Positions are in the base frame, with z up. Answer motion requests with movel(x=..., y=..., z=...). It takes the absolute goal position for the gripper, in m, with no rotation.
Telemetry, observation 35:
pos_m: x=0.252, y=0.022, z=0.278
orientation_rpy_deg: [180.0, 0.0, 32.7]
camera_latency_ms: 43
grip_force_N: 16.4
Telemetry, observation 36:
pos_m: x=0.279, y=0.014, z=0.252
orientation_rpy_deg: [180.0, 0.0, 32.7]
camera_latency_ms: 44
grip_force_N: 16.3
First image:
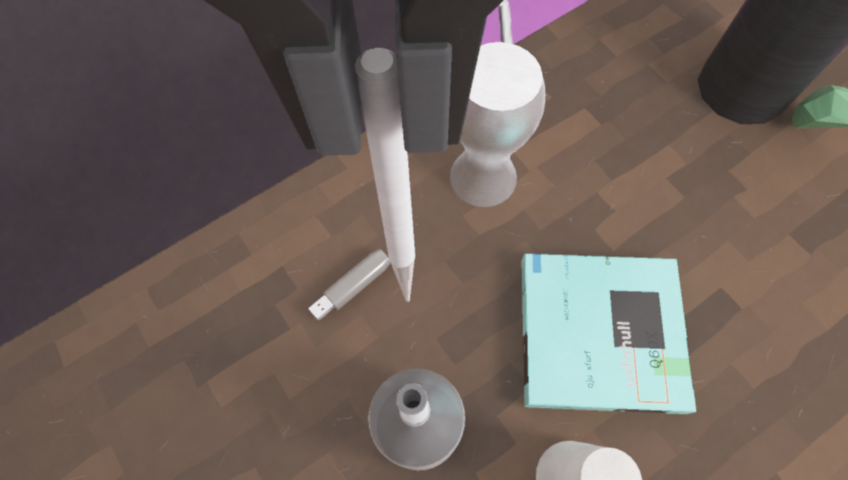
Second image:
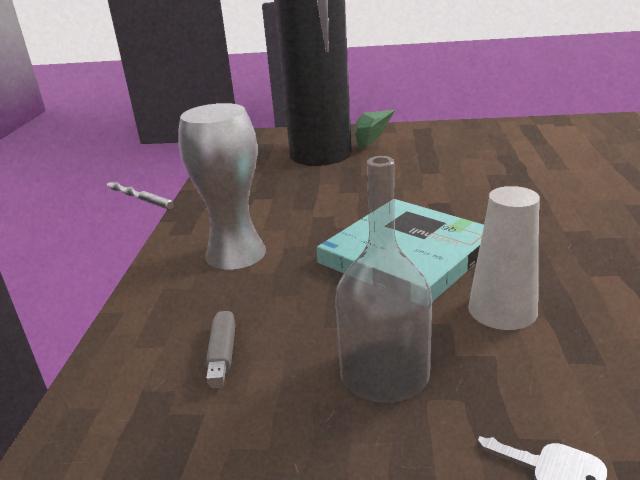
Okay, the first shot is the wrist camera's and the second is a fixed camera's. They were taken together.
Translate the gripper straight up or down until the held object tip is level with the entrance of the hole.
movel(x=0.279, y=0.014, z=0.210)
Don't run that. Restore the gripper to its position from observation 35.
movel(x=0.252, y=0.022, z=0.278)
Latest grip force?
16.3 N
